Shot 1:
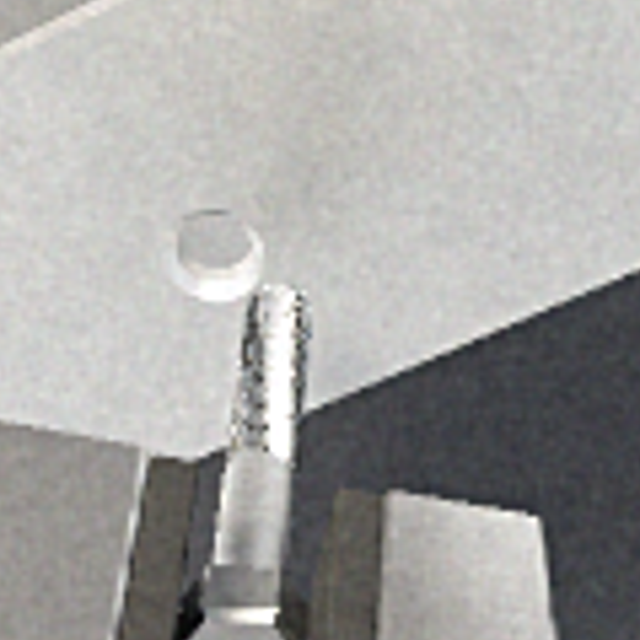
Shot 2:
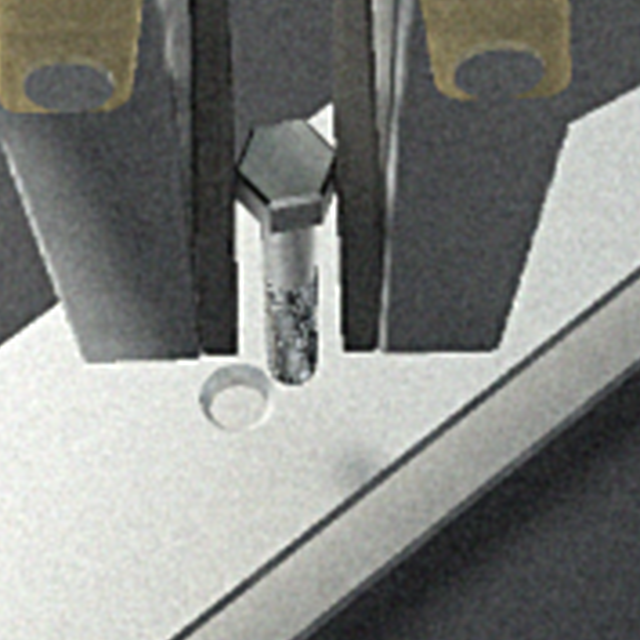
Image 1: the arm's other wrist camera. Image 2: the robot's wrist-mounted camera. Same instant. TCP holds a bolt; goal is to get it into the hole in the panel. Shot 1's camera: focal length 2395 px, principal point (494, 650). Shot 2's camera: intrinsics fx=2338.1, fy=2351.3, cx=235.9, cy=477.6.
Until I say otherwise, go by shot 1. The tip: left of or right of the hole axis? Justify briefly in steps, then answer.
Tip at (279, 311), hole at (212, 255)
Gap along the axis ≈ 5.1 mm
Pushed straight in, it lands at (285, 268)
Its miss has a component of 73.7 px right
Scale that way ≈ 16.69 px/mm
Offset = 73.7 / 16.69 = 4.4 mm
Answer: right
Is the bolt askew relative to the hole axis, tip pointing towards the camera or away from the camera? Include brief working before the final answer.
If it were straight, the bolt would be seen about 31° from end-on
It's seen about 34° from end-on
Its rear end leans 34 - 31 = 3° away from the camera, so its tip points towards the camera
Answer: towards
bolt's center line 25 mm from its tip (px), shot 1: (247, 588)
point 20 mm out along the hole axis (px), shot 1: (180, 441)
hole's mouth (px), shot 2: (238, 397)
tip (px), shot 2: (292, 364)
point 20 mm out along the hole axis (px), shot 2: (226, 266)
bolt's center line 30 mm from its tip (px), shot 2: (287, 165)
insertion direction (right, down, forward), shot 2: [0.04, 0.44, 0.90]
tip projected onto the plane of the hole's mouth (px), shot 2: (293, 394)
